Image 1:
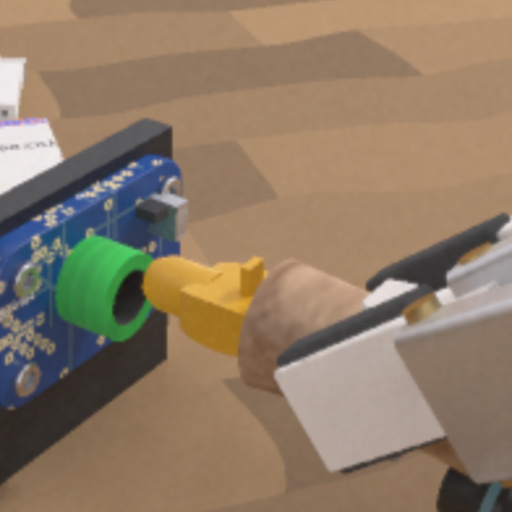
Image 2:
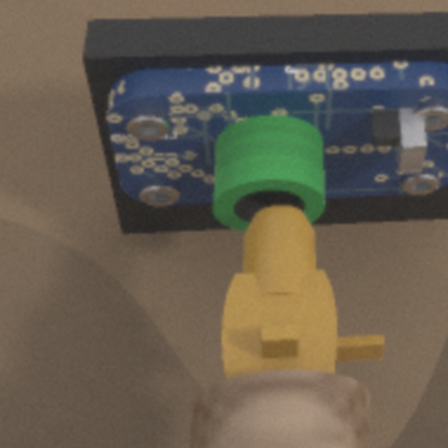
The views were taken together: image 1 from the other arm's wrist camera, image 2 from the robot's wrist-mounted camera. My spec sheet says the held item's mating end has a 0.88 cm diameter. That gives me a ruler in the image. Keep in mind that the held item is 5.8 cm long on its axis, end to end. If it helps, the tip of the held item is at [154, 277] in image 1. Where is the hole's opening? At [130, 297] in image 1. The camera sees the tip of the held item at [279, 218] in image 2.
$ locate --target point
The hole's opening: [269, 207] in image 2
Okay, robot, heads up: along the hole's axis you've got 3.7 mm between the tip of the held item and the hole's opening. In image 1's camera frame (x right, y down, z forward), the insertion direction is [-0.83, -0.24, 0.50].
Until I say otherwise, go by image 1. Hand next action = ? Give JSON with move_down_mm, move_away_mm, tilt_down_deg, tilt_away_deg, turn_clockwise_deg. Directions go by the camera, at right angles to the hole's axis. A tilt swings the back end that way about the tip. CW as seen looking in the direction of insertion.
{"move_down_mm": 4.2, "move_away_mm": 1.4, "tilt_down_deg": 0, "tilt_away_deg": 0, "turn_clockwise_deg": 0}
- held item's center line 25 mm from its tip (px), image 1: [290, 329]
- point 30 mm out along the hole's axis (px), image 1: [291, 360]
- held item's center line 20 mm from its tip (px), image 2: [280, 383]
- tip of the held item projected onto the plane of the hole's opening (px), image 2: [279, 191]
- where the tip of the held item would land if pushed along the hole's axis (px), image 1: [136, 270]
